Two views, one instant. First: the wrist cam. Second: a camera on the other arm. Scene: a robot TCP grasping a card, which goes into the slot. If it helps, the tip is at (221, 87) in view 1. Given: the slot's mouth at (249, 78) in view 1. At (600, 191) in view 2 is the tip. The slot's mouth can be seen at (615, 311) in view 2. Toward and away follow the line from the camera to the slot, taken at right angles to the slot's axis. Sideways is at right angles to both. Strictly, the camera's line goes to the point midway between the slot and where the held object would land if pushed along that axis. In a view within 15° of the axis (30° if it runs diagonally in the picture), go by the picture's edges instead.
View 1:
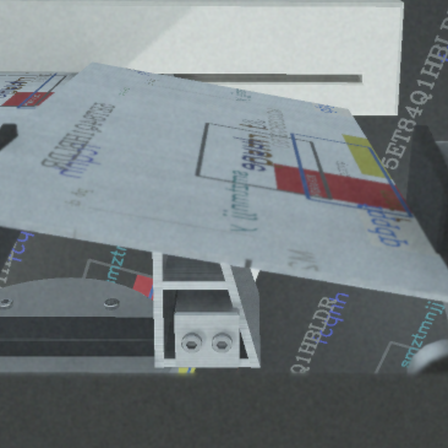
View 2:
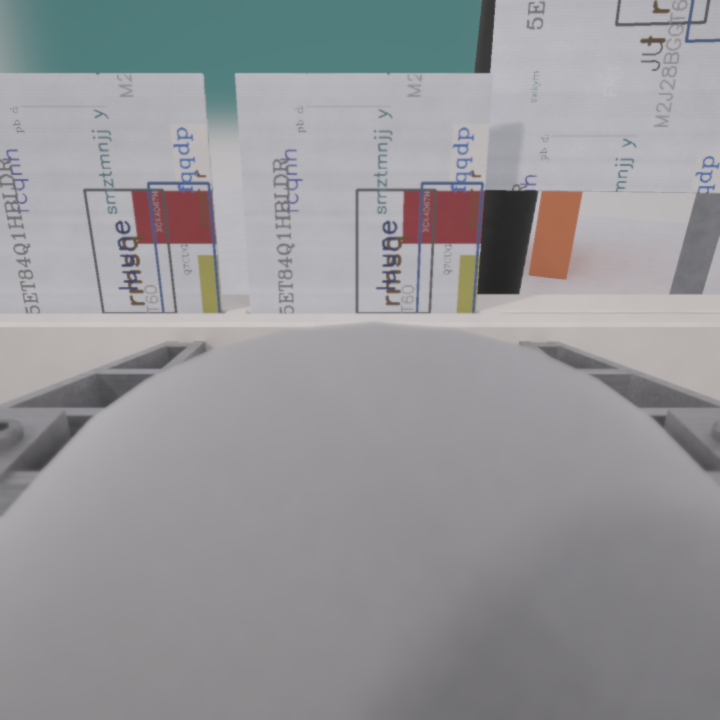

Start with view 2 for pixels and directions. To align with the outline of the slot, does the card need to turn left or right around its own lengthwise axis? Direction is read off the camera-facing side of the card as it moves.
Right
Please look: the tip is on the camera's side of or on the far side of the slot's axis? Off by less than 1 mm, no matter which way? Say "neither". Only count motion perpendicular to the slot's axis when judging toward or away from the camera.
Far side
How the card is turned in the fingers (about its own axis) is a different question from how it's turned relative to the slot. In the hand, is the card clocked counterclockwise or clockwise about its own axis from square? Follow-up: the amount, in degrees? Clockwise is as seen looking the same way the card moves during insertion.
Clockwise, 10 deg
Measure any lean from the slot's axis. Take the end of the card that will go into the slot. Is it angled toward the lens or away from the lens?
Toward the lens
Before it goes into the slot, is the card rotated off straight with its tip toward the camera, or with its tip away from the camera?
It's rotated with its tip toward the camera.
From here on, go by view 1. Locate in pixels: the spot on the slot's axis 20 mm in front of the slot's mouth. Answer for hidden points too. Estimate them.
(249, 99)
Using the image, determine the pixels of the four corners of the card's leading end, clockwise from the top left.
(99, 62), (341, 107), (340, 111), (98, 67)
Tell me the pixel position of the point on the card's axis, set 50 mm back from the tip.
(211, 154)
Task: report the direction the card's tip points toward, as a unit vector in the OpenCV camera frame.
[-0.02, -0.22, 0.98]
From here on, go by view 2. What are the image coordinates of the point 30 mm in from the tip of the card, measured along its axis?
(620, 46)
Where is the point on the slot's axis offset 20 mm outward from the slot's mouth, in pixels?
(629, 227)
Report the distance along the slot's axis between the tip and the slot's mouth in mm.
27 mm
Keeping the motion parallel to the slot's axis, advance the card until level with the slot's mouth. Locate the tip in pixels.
(584, 306)
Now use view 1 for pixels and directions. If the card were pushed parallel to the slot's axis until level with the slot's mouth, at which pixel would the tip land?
(225, 60)
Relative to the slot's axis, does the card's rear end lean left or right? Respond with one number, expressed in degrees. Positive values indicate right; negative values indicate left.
1
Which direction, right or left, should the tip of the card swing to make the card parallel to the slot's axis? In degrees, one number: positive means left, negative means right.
-1
